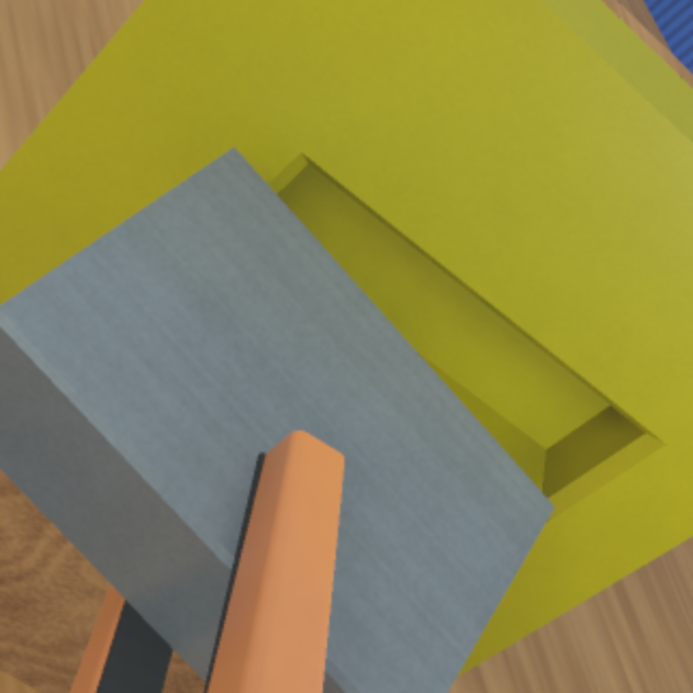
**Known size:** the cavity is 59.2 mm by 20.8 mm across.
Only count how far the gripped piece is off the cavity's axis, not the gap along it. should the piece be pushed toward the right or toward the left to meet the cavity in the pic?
toward the right
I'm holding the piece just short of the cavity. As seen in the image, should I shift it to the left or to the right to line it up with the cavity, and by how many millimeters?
To the right, 9.2 mm
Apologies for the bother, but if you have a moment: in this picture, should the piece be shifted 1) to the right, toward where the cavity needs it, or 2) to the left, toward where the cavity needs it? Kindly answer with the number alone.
1
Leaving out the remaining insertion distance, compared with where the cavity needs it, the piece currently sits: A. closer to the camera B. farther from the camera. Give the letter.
A
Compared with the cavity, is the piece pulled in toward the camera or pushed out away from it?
Pulled in
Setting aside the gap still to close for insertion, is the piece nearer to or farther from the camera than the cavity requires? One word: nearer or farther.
nearer
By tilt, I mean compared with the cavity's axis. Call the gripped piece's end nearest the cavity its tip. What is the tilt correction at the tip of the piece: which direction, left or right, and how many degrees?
Left, 19°
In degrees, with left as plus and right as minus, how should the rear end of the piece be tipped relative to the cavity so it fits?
-19°
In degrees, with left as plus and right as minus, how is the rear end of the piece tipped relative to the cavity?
+19°
